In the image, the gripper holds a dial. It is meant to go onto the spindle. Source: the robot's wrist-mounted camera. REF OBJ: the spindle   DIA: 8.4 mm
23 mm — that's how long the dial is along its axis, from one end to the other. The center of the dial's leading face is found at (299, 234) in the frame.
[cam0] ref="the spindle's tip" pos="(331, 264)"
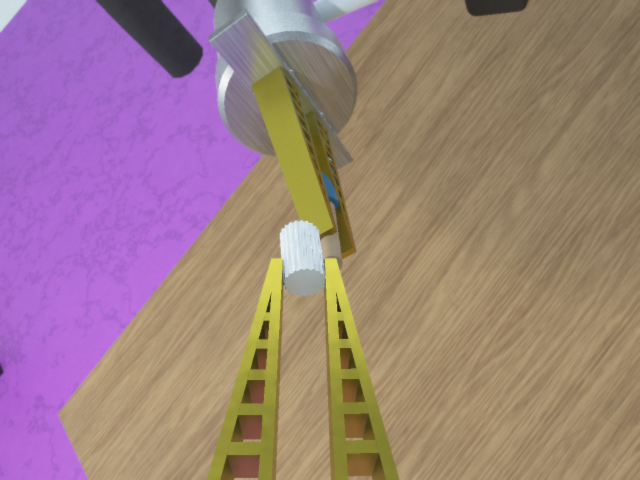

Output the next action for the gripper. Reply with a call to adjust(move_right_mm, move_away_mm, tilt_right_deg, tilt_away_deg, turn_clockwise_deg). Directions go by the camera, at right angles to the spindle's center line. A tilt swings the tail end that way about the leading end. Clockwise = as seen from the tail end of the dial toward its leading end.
adjust(11.5, 15.8, -3, -11, 0)

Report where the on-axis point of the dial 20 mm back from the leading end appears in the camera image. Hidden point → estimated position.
(304, 276)

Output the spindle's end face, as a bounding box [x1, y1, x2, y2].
[321, 255, 342, 273]

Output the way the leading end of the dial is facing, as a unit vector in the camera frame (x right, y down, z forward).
[-0.11, -0.70, 0.71]

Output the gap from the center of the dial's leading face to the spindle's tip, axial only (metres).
0.0015 m

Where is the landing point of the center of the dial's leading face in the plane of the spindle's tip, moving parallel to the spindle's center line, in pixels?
(299, 232)

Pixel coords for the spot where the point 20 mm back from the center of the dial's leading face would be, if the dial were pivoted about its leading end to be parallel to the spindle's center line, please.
(299, 268)
